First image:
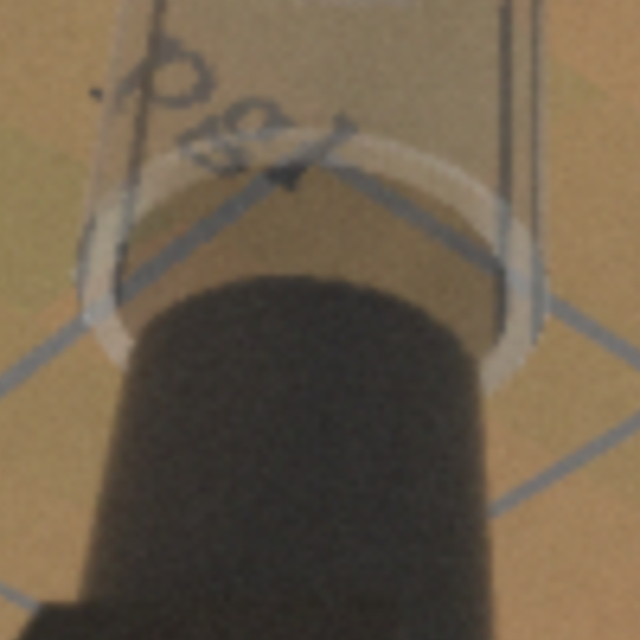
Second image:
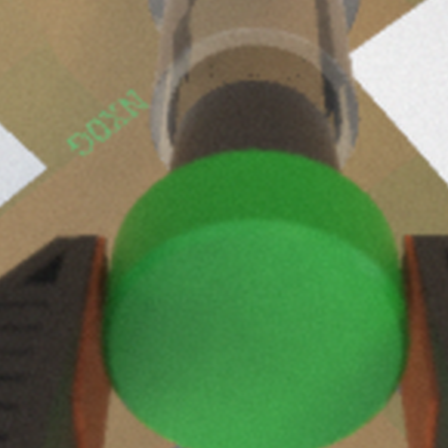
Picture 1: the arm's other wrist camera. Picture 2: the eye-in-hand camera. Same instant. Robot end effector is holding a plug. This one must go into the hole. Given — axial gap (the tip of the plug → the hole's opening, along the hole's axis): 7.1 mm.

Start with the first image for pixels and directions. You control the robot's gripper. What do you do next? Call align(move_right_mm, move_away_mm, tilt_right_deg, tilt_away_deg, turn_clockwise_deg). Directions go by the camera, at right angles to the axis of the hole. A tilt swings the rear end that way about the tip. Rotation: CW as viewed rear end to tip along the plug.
align(0.0, 0.0, 0, 0, 0)
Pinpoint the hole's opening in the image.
(310, 300)
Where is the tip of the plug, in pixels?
(302, 394)
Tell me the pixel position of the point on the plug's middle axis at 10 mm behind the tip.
(292, 538)
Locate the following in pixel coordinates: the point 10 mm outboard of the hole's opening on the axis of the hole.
(299, 435)
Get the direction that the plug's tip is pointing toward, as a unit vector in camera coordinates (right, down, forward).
[0.00, -0.72, 0.69]
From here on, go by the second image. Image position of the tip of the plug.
(254, 150)
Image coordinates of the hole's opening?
(254, 123)
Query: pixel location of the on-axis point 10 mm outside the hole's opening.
(254, 162)
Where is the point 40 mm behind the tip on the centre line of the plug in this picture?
(255, 351)
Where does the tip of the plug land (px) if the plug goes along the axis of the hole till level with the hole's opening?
(254, 123)
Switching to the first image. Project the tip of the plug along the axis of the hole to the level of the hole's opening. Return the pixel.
(310, 300)
